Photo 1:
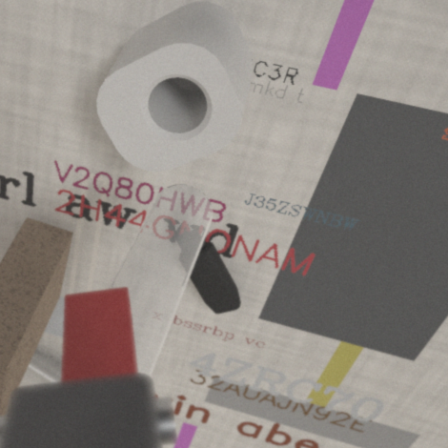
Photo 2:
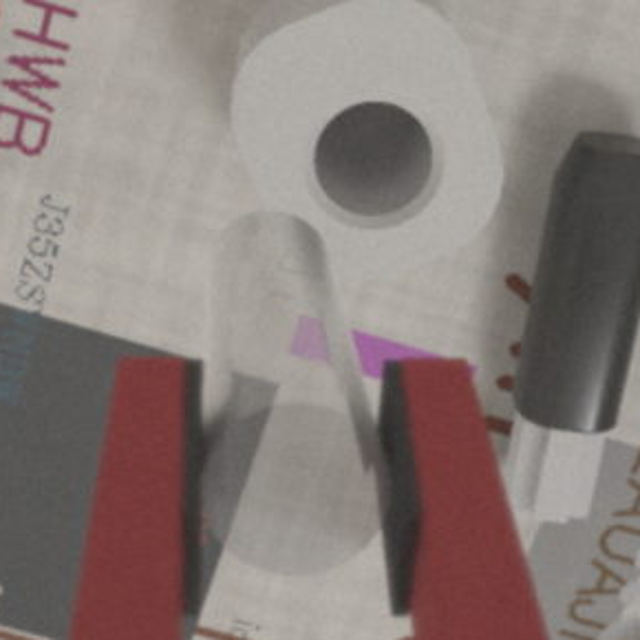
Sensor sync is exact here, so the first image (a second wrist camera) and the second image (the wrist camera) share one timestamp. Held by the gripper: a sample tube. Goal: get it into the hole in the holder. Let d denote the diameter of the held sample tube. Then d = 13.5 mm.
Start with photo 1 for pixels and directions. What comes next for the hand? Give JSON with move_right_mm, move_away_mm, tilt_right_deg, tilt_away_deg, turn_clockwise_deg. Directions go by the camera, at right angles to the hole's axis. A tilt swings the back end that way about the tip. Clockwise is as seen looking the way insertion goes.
{"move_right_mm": -9.3, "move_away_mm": -9.6, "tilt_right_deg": 4, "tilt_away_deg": 1, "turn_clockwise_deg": 0}
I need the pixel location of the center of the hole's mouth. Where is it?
(176, 108)
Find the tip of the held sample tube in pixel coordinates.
(184, 208)
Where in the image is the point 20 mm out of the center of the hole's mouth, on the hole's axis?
(159, 150)
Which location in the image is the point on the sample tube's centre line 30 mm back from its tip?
(147, 289)
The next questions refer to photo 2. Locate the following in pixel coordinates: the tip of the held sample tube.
(268, 269)
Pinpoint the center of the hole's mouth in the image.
(373, 162)
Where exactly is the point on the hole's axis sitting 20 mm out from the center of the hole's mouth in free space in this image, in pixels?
(383, 211)
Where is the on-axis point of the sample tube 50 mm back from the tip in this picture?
(291, 450)
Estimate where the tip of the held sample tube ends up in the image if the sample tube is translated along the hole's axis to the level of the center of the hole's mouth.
(271, 202)
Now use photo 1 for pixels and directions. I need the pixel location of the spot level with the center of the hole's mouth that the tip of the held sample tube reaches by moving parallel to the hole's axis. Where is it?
(200, 153)
